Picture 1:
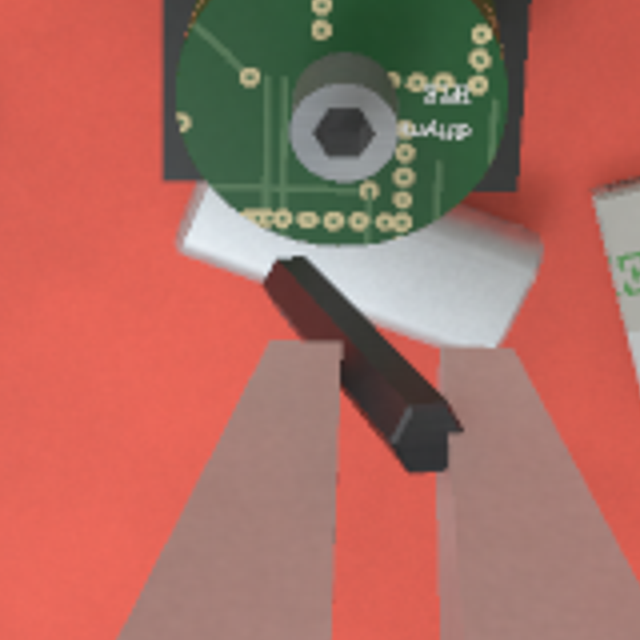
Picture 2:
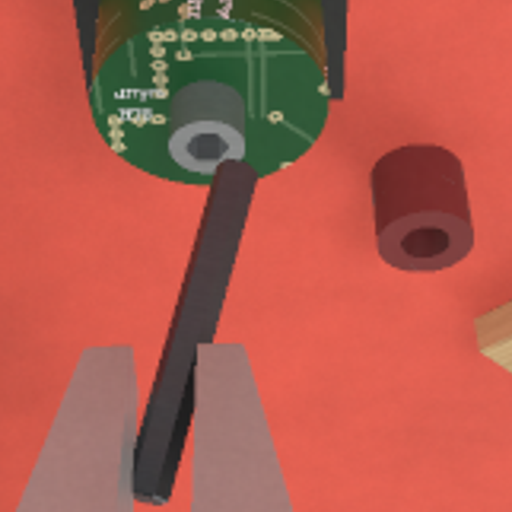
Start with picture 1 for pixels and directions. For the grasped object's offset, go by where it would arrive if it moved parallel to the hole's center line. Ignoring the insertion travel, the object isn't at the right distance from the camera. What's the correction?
Bring it closer to the camera.
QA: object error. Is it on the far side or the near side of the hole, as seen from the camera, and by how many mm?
Far side, 9.0 mm
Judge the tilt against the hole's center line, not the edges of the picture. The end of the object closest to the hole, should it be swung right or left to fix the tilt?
It should be swung right.
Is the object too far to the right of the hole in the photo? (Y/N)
N
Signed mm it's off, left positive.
3.8 mm
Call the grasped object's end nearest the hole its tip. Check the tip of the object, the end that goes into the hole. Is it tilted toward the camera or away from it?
Away from it
